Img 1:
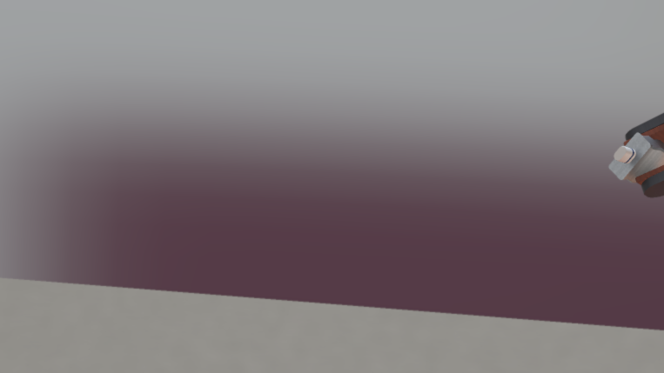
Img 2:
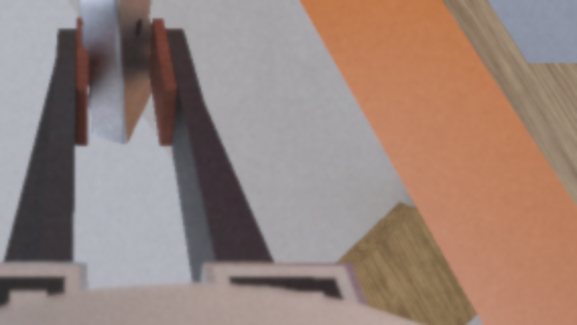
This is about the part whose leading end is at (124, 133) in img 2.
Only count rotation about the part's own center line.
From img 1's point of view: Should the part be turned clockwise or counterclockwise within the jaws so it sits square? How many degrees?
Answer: 23 degrees clockwise
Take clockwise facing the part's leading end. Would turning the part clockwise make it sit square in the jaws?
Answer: Yes
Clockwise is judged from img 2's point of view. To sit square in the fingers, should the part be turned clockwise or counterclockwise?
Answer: Counterclockwise
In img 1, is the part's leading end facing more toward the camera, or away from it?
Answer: Toward
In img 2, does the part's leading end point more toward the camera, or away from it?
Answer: Away
